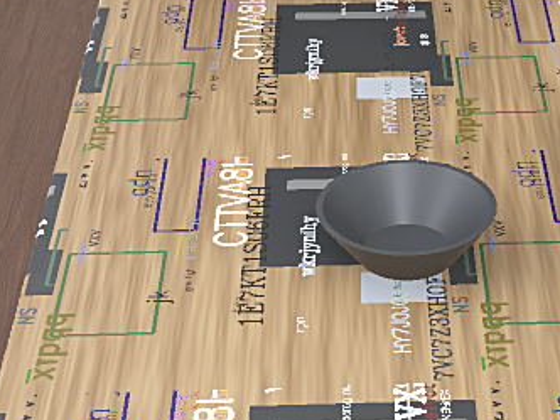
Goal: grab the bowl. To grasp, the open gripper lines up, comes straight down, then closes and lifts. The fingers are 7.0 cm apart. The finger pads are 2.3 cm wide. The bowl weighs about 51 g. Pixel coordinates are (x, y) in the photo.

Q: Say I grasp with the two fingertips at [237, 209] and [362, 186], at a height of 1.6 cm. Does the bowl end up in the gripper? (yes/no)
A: no
